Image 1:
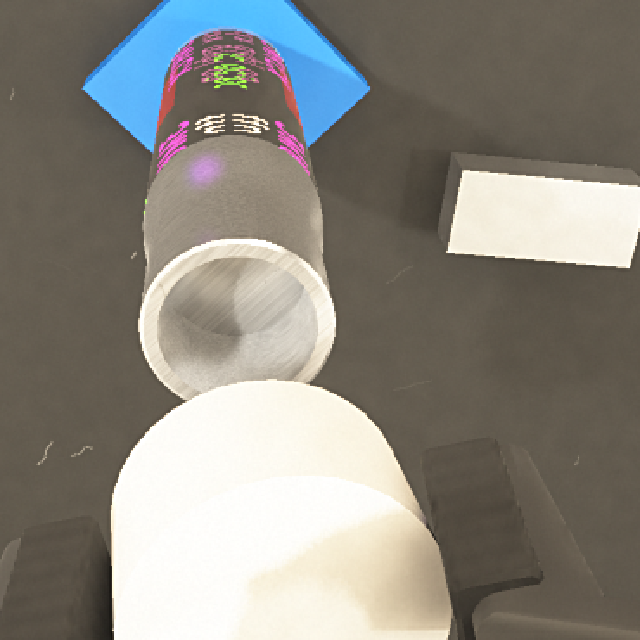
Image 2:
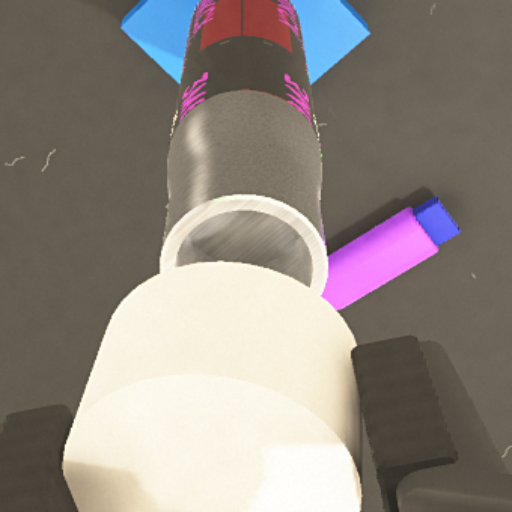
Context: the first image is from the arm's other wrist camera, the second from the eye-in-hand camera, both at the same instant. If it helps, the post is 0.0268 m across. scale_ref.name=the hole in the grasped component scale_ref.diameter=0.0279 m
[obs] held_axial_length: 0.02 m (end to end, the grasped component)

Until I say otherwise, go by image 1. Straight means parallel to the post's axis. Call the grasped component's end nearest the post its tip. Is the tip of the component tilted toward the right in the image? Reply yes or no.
no
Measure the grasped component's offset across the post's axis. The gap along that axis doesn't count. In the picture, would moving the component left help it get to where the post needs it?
Yes
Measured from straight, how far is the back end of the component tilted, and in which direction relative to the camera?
4°, toward the camera
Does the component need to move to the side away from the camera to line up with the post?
No
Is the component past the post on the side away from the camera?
Yes
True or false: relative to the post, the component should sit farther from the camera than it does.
False
